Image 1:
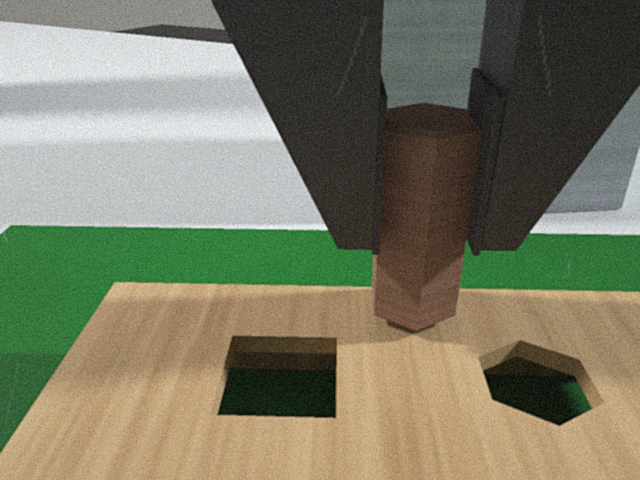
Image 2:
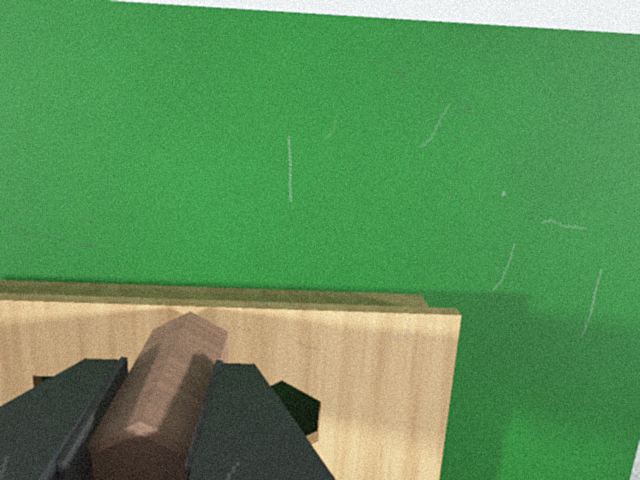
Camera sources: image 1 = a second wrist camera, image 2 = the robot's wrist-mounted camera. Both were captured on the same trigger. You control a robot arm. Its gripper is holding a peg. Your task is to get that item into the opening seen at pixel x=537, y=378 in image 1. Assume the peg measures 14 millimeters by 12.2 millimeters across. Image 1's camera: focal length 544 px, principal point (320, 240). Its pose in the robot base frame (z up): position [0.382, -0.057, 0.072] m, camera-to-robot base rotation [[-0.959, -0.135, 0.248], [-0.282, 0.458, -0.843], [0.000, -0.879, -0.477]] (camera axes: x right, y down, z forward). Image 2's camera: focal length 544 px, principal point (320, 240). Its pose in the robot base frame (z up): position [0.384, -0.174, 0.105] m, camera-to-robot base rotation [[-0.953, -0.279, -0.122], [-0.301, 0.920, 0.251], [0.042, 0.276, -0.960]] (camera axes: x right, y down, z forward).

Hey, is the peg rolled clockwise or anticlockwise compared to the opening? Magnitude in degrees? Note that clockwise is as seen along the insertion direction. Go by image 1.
0 degrees

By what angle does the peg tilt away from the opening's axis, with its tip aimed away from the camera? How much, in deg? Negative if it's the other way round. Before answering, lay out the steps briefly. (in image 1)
Tip at (411, 305)
30 mm back along its center line: (428, 118)
If it were straight, that would be at (430, 116)
The difference has a component of 2.3 px nearer to the camera
At about 2.38 px/mm, that's 2.3 / 2.38 = 1.0 mm
Its rear end leans asin(1.0 / 30) = 2° that way, so its tip points further from the camera
Answer: 2

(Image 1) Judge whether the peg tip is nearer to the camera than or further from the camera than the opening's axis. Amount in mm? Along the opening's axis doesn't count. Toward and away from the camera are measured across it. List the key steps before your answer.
Image 1: tip at (411, 305), opening at (537, 378)
Image 2: tip at (192, 347), opening at (280, 420)
Let g be the gap along the axis, d the offset away from image 1's camera, and s the offset to the right in image 1
s ≈ -18.9 mm
In image 1 it looks 5.0 mm out along the axis: 0.77 g + 0.63 d + 0.1 s = 5.0
In image 2 it looks -11.3 mm out along the axis: 0.57 g - 0.79 d + 0.24 s = -11.3
Solving: g = 1.2 mm, d = 9.4 mm
Answer: 9.4 mm further

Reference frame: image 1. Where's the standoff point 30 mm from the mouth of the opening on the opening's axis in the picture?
(591, 166)

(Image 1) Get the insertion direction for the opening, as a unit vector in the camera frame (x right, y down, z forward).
[0.00, 0.88, 0.48]

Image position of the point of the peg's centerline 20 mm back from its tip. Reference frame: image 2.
(162, 421)

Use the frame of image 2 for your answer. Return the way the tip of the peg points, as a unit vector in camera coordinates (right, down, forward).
[-0.03, -0.31, 0.95]

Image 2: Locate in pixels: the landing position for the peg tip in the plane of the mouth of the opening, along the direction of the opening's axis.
(193, 343)

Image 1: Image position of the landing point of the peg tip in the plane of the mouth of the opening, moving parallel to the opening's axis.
(410, 311)

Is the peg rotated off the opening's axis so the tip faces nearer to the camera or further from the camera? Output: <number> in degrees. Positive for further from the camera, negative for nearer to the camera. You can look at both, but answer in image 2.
-2

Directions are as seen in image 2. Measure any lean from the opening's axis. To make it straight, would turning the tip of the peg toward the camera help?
No

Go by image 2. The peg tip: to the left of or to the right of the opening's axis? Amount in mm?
17.3 mm left

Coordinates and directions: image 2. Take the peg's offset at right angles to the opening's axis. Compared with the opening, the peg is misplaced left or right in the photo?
Left
